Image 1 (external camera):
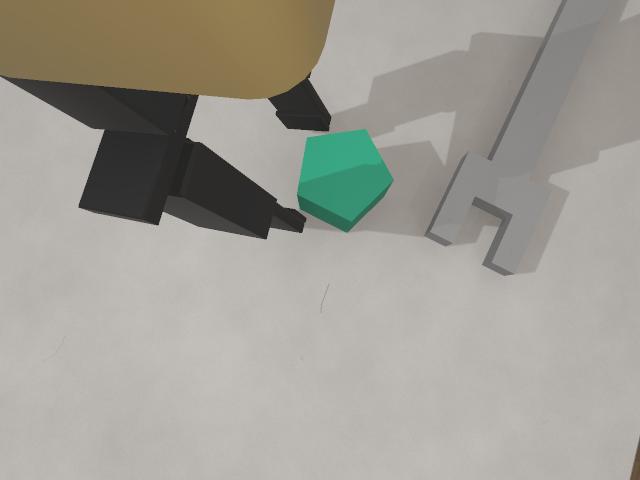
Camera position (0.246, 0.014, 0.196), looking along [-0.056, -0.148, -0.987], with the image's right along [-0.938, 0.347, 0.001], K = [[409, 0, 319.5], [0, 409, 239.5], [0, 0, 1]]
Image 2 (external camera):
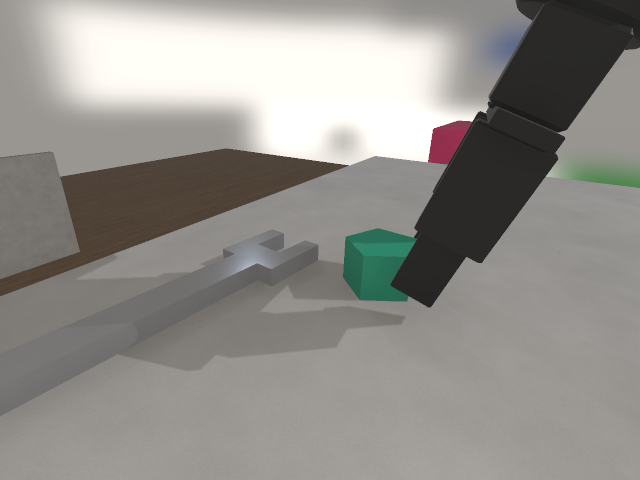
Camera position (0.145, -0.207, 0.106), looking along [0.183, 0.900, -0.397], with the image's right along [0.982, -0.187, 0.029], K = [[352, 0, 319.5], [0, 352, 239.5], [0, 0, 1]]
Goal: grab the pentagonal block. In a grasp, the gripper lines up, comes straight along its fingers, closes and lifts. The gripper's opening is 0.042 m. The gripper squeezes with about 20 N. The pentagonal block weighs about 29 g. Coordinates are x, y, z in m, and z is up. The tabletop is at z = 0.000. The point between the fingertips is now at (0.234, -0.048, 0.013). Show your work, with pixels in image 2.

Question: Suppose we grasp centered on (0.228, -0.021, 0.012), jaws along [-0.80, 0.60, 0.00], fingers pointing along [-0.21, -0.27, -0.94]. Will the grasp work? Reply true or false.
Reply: Open fingertips: (358, 247) and (424, 261)
Their height above the table: 0.012 m
Way in: clear.
The fingers overlap it by 0.014 m from their tips.
Width at the pads: 0.032 m
Once gripped, the pads press on it about 20° from head-on.
Weight: about 29 g
Center of mass: (381, 263)
The pads can hold that.
Answer: true
